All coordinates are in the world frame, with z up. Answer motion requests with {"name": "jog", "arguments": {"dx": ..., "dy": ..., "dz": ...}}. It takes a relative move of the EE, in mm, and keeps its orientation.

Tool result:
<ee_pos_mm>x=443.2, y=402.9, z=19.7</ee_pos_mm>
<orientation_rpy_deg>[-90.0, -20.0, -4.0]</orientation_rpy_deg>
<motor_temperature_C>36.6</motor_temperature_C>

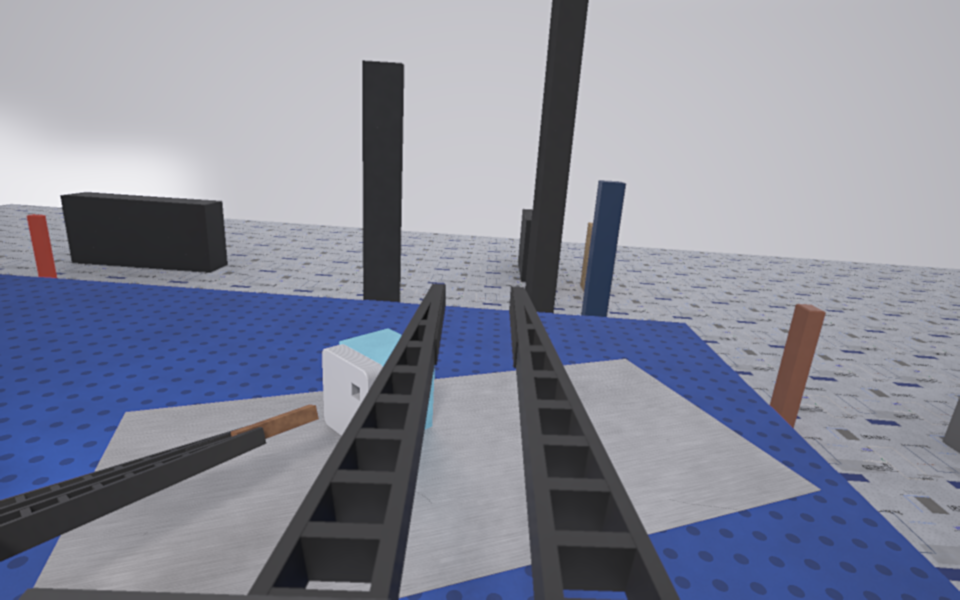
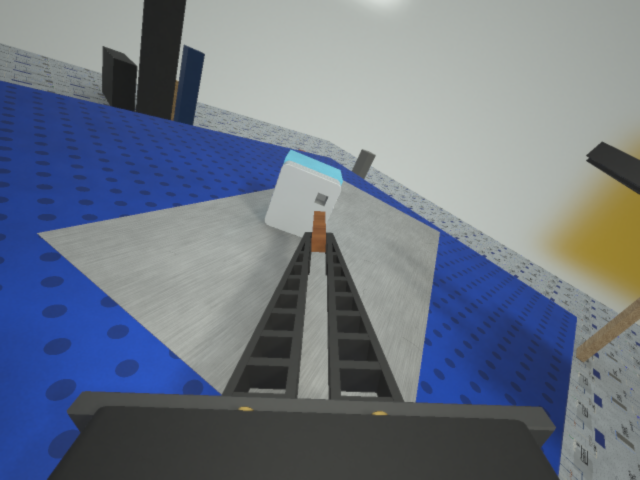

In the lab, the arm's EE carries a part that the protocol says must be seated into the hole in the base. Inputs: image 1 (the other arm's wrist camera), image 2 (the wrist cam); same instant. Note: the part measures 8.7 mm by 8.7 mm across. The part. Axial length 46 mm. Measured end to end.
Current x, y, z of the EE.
x=443.2, y=402.9, z=19.7
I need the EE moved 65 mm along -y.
{"name": "jog", "arguments": {"dx": 0.0, "dy": -65.0, "dz": 0.0}}
